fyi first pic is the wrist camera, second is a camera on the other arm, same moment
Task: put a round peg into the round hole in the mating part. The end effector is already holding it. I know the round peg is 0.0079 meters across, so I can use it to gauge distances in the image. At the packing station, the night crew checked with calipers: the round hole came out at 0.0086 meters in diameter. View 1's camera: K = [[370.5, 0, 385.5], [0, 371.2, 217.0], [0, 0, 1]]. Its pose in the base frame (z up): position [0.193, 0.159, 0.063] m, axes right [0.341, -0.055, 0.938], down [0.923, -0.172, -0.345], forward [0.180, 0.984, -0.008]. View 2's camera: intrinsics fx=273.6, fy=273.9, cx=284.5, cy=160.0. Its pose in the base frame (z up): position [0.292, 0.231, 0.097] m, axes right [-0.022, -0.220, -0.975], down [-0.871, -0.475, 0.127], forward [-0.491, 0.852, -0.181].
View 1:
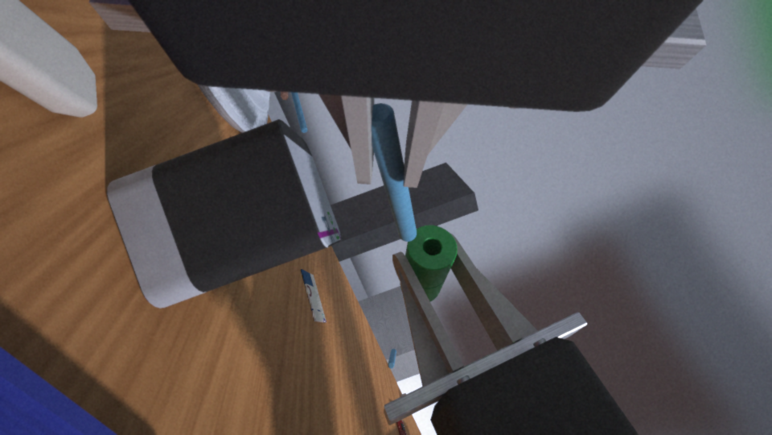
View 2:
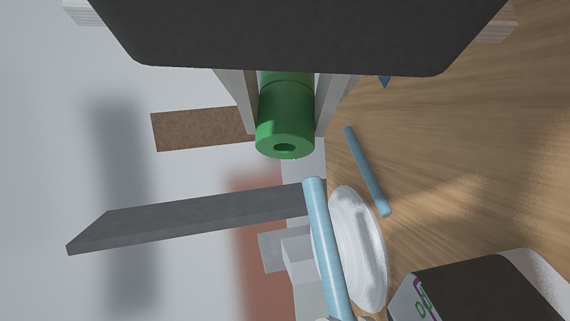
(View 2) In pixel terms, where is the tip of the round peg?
(311, 178)
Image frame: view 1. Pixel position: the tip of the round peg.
(407, 234)
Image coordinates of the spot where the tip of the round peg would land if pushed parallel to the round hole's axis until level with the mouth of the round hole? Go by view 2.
(311, 155)
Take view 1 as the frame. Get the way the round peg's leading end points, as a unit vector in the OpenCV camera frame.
[0.15, 0.44, 0.89]
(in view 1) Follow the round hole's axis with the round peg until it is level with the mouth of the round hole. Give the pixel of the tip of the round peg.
(406, 244)
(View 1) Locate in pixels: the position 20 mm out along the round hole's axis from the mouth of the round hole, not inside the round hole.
(439, 224)
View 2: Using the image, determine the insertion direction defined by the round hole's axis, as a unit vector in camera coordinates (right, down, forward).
[0.04, -0.93, 0.38]
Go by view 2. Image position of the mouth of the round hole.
(284, 148)
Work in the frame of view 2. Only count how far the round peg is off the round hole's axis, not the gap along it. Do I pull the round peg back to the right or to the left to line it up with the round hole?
left
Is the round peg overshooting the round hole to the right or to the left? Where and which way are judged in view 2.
right
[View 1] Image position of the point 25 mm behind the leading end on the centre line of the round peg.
(401, 207)
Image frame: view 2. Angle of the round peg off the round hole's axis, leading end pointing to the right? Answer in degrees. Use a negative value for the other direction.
-12
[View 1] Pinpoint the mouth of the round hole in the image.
(432, 246)
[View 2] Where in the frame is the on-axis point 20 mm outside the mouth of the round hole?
(282, 198)
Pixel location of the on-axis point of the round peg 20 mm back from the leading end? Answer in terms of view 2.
(322, 229)
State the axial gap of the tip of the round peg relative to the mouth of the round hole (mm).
9.8 mm
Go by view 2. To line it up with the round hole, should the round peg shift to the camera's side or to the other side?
the camera's side
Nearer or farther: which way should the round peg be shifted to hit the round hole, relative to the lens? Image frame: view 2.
Nearer
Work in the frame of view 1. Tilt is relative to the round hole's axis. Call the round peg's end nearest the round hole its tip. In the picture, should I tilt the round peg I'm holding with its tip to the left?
Yes
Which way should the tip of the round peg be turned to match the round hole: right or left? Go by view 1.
Left
